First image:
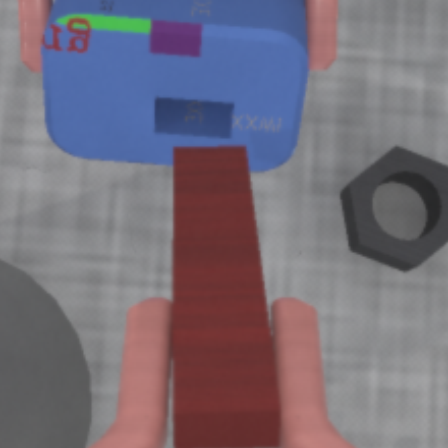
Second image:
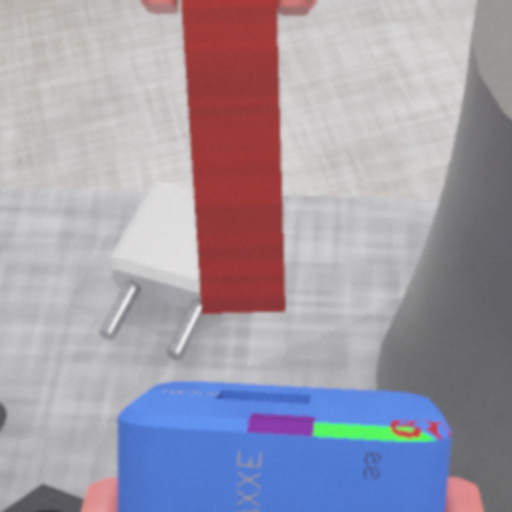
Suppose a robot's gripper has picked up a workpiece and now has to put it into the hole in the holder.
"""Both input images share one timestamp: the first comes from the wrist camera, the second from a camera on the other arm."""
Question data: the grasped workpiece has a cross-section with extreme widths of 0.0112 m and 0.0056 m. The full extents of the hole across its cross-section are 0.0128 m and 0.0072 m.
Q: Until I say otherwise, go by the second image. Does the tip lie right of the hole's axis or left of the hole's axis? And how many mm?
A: left, 3.1 mm
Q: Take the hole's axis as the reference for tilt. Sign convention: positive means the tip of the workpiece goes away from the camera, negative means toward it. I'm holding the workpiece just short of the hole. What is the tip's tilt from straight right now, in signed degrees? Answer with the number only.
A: 9
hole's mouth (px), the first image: (193, 118)
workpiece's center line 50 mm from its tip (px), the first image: (223, 386)
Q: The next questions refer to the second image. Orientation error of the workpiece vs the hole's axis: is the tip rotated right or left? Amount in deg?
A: right, 4°
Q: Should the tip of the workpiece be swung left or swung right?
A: It should be swung left.
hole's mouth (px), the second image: (264, 396)
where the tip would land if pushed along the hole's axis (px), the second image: (241, 396)
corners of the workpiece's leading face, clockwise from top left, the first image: (172, 147), (246, 145), (245, 177), (173, 178)
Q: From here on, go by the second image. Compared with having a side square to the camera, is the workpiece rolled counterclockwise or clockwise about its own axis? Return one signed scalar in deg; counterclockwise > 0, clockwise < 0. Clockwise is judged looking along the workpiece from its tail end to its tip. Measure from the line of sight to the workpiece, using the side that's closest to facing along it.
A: -3
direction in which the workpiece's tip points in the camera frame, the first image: [-0.04, -0.55, 0.84]
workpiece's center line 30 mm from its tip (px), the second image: (233, 66)
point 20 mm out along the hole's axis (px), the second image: (269, 249)
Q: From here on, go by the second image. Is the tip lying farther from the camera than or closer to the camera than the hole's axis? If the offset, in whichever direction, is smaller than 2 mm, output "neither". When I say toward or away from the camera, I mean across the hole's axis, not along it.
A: neither
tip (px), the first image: (209, 162)
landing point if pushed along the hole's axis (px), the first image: (212, 116)
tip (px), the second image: (244, 308)
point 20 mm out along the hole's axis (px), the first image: (186, 197)
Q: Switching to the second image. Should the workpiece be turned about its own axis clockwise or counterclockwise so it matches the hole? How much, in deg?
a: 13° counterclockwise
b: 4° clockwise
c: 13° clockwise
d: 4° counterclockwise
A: b
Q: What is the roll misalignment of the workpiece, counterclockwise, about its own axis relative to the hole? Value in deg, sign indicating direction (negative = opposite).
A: +4
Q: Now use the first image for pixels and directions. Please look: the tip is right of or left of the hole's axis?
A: right
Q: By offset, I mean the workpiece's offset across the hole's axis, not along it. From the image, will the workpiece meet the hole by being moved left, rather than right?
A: Yes
